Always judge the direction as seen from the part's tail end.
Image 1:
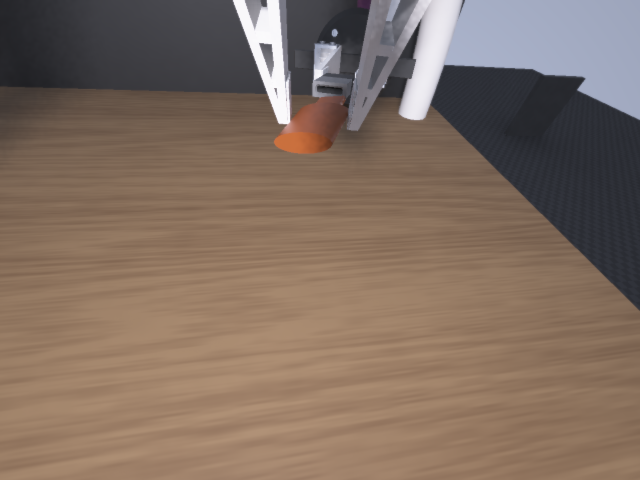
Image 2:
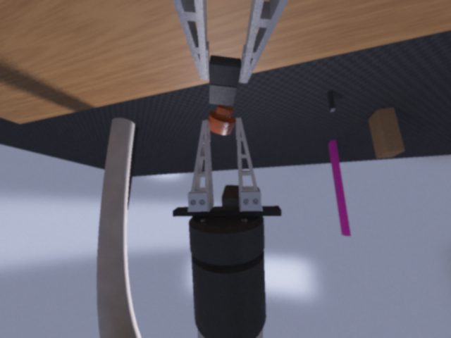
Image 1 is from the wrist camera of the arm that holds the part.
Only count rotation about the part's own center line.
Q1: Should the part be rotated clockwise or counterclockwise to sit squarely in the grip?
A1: Clockwise
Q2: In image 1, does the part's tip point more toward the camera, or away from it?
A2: Away
